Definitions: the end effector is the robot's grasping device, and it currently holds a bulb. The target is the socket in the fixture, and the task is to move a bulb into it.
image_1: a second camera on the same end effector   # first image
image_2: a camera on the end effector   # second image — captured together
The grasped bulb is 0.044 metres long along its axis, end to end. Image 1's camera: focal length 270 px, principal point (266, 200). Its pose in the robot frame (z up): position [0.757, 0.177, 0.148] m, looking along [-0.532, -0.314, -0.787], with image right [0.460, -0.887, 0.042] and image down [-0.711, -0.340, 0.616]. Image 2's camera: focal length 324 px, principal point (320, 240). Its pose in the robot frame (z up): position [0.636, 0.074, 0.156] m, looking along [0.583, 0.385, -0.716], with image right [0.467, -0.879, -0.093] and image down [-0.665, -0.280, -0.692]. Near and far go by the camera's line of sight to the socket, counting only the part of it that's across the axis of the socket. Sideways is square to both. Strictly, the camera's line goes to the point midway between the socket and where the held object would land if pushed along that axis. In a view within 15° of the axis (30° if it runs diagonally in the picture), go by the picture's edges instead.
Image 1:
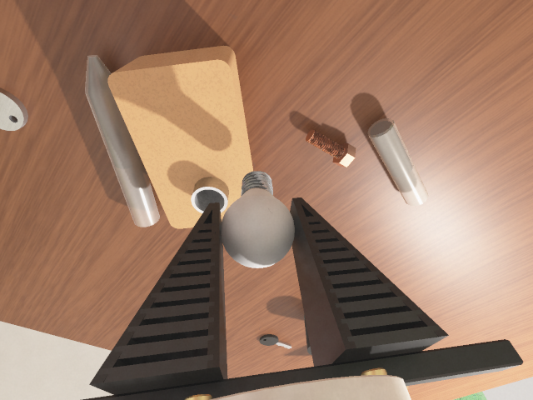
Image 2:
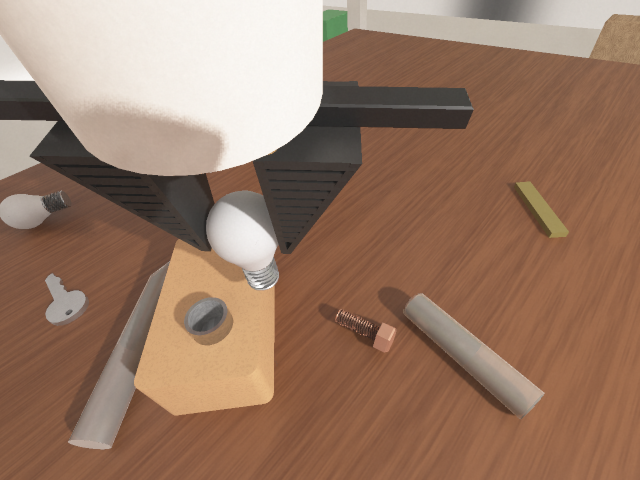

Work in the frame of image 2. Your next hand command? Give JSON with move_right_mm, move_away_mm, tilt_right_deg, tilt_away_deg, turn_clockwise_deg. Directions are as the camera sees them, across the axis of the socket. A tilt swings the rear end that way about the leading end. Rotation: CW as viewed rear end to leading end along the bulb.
{"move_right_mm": -27.8, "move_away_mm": 0.3, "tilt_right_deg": 0, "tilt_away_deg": 0, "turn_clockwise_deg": 0}
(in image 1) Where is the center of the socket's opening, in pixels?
(209, 201)
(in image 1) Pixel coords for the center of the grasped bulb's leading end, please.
(256, 182)
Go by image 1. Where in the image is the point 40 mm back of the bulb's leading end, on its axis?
(258, 250)
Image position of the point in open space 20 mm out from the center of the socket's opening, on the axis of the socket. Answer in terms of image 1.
(203, 229)
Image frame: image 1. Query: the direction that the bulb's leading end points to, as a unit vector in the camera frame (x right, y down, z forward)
[-0.04, -0.62, 0.78]
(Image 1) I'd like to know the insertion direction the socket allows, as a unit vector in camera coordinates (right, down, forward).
[-0.04, -0.62, 0.79]
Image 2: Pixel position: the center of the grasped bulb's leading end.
(263, 278)
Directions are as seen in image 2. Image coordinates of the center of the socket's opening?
(205, 315)
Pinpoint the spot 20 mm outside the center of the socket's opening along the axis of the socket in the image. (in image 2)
(187, 287)
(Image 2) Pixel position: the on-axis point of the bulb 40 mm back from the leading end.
(237, 208)
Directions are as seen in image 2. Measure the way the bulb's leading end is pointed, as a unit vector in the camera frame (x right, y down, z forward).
[0.10, 0.69, 0.72]
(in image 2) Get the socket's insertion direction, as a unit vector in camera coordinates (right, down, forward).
[0.09, 0.69, 0.72]
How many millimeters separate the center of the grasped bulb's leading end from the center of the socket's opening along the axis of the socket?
5.0 mm
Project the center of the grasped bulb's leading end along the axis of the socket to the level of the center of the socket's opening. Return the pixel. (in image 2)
(266, 285)
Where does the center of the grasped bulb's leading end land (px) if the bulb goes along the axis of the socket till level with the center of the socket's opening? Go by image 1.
(256, 176)
